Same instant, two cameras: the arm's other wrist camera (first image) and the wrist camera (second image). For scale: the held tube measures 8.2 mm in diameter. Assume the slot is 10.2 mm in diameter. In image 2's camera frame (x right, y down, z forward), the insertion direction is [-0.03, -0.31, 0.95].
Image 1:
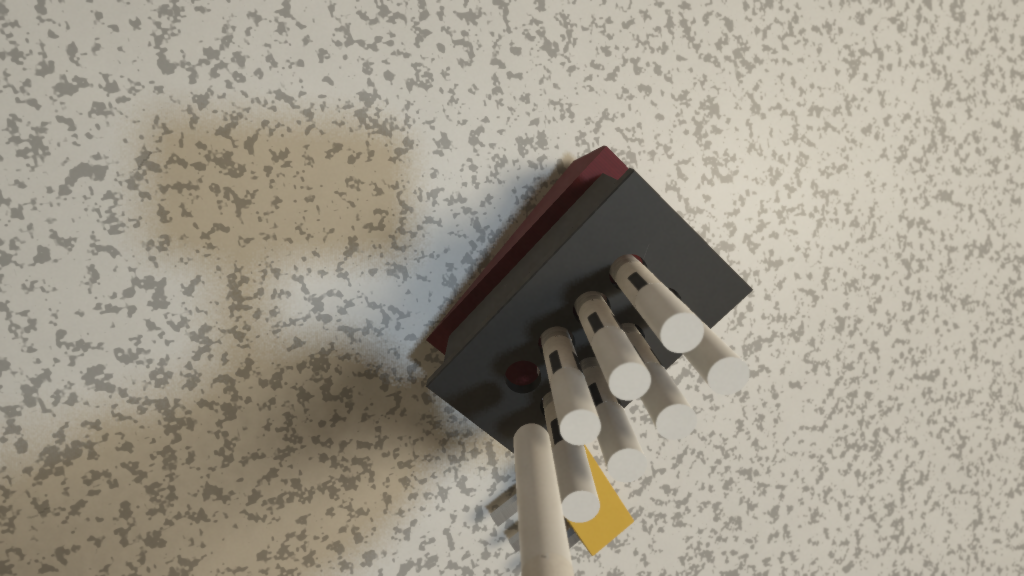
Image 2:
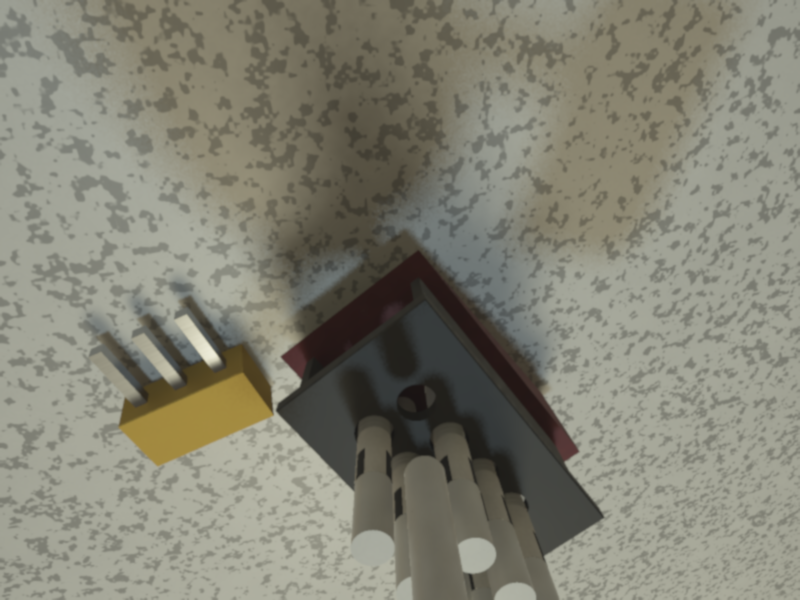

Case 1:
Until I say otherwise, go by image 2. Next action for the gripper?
It's lined up and straight, so push it straight in.
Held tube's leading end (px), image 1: (531, 437)
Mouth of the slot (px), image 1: (523, 377)
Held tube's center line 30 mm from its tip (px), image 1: (543, 541)
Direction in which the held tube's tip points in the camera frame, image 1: [-0.03, -0.31, 0.95]
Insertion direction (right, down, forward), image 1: [-0.03, -0.31, 0.95]
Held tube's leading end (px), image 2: (424, 471)
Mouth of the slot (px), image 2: (416, 403)
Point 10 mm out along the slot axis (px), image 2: (419, 423)
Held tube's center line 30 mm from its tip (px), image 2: (438, 588)
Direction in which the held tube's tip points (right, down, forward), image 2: [-0.03, -0.31, 0.95]
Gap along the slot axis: 28.3 mm
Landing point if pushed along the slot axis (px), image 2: (415, 404)
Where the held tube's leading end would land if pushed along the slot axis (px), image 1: (524, 377)
